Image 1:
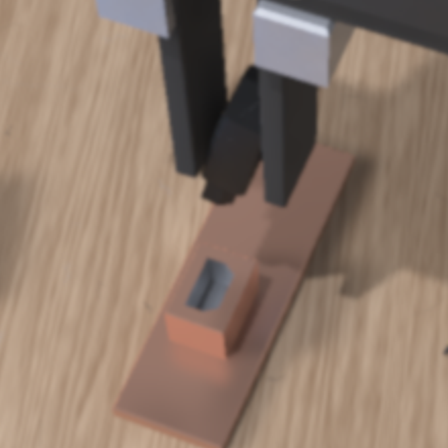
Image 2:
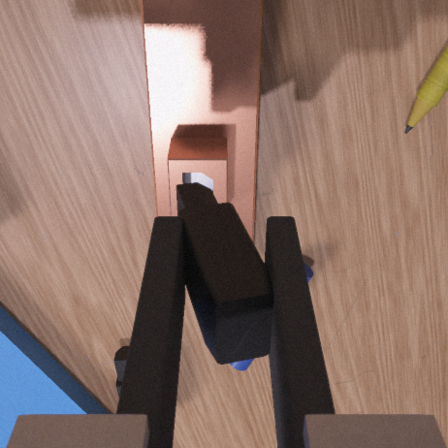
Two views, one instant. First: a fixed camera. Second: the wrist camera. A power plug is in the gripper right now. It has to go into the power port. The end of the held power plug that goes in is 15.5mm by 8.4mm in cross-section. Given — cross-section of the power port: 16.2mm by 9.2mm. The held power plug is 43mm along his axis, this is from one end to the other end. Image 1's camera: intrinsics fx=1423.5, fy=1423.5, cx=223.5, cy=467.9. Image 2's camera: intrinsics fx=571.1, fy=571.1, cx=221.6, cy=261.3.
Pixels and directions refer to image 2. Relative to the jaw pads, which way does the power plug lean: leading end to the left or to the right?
left
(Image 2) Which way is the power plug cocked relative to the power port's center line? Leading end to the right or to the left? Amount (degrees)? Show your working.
Leading end at (194, 210)
30 mm back along its center line: (226, 287)
If it were straight, that would be at (188, 285)
The difference has a component of 38.9 px to the right
At about 5.02 px/mm, that's 38.9 / 5.02 = 7.7 mm
Its tail end leans asin(7.7 / 30) = 15° that way, so its leading end points to the left
Answer: 15 degrees left
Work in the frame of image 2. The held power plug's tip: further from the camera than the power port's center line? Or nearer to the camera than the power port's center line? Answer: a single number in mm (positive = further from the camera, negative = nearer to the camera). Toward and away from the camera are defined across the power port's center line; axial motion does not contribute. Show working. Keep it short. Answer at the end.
Image 2: leading end at (194, 210), power port at (198, 197)
Image 1: leading end at (226, 180), power port at (211, 286)
Let g be the gap along the axis, d the offset away from image 2's camera, and s the offset to the right in image 2
s ≈ -0.8 mm
In image 2 it looks 3.2 mm out along the axis: 0.48 g + 0.88 d = 3.2
In image 1 it looks 26.4 mm out along the axis: 0.5 g - 0.72 d - 0.49 s = 26.4
Solving: g = 32.1 mm, d = -13.9 mm
Answer: -13.9
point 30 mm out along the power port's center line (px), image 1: (204, 228)
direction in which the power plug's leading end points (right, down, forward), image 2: [-0.26, -0.59, 0.77]
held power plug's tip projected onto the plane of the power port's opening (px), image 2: (198, 154)
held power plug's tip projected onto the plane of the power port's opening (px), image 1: (232, 246)
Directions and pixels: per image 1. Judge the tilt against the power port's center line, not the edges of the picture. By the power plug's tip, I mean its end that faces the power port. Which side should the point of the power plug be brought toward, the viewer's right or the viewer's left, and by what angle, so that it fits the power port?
The viewer's right, 12°
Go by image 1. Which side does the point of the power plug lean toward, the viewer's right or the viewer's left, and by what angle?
The viewer's left, 12°
